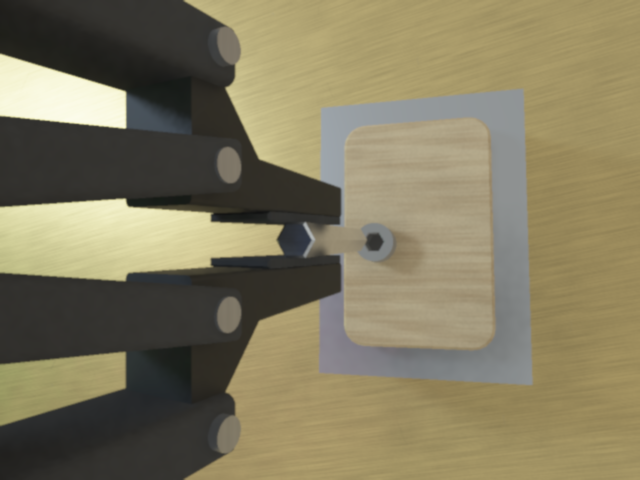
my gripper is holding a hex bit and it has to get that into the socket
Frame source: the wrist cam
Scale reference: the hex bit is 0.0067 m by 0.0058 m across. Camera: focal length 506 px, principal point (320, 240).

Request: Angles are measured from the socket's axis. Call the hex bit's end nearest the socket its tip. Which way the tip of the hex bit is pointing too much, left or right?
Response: It points too much to the left.
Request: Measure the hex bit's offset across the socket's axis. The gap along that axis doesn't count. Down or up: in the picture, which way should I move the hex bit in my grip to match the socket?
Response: up
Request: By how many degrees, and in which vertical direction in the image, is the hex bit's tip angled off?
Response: 5° up
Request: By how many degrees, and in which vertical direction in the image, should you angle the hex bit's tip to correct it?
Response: 5° down
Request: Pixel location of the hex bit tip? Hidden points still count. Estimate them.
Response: (355, 239)
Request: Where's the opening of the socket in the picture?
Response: (373, 242)
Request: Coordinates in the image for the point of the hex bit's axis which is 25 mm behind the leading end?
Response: (335, 239)
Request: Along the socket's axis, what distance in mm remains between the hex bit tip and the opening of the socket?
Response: Unclear when looking along the axis: about 24 to 43 mm. A look from the side would help.
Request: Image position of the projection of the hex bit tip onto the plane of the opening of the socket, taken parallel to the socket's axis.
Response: (379, 250)
